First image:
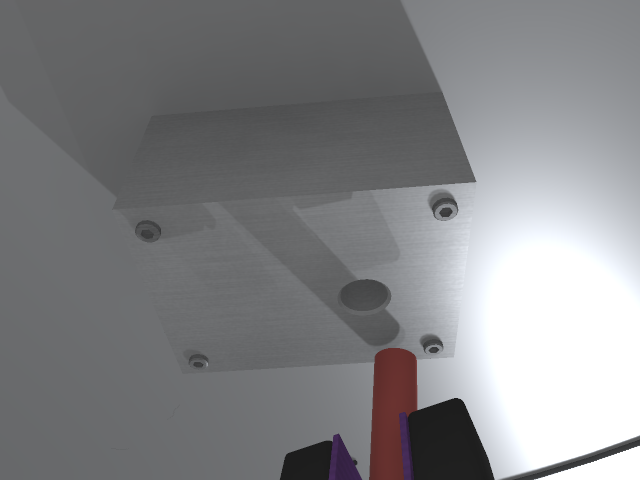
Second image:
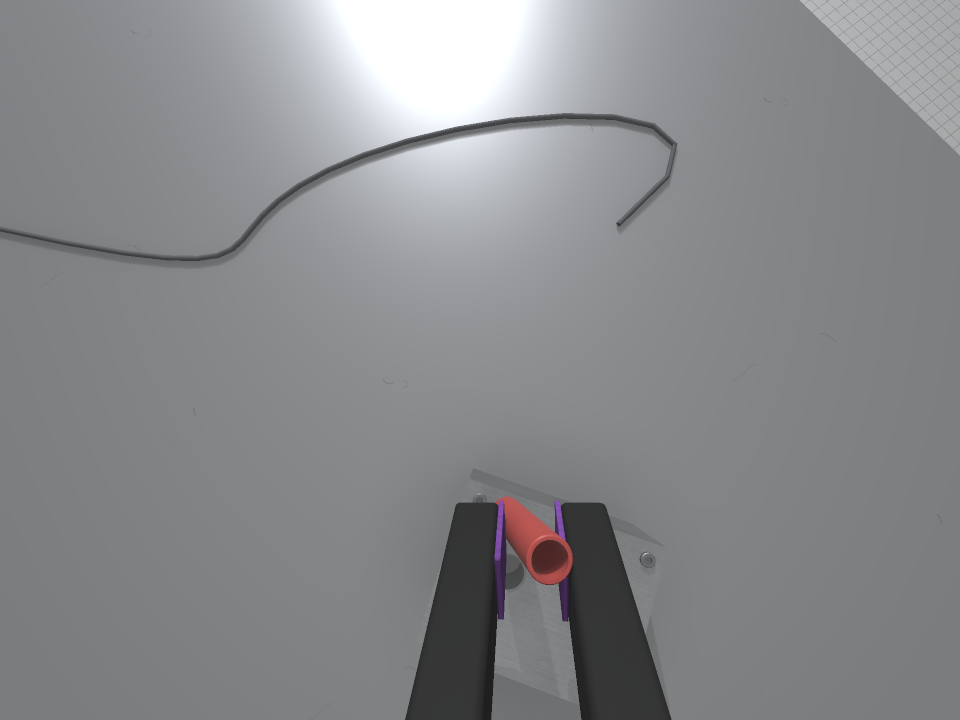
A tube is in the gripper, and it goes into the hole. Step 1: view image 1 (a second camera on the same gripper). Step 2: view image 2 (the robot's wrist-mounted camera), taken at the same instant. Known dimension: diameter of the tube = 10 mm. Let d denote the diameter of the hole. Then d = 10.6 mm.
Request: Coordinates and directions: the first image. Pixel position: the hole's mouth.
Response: [364, 297]

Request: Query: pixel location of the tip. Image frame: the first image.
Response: [395, 359]

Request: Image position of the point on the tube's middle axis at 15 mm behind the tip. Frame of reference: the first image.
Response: [394, 418]

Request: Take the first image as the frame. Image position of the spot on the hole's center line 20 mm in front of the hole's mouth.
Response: [371, 374]

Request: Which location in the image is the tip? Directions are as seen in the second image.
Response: [506, 512]

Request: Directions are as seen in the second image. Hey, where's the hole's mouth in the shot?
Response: [508, 572]

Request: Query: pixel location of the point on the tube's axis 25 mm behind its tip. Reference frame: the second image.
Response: [523, 530]

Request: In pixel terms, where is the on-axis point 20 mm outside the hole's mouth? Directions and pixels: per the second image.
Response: [511, 597]

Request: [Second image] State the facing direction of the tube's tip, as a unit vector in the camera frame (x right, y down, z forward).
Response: [-0.12, 0.15, 0.98]

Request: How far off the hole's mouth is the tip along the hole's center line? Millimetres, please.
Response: 3.7 mm

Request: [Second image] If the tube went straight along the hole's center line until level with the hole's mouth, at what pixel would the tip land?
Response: [506, 510]

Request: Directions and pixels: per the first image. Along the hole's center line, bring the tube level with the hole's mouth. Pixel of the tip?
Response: [393, 347]

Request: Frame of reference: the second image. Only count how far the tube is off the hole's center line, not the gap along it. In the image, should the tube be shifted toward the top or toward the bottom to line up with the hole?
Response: Toward the bottom

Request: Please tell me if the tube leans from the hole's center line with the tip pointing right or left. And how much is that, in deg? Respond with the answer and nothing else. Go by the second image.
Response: 8° left

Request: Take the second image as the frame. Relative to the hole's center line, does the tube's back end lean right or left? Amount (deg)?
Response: 8° right

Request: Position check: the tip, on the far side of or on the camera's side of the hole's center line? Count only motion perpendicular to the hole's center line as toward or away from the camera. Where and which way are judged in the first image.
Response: Far side
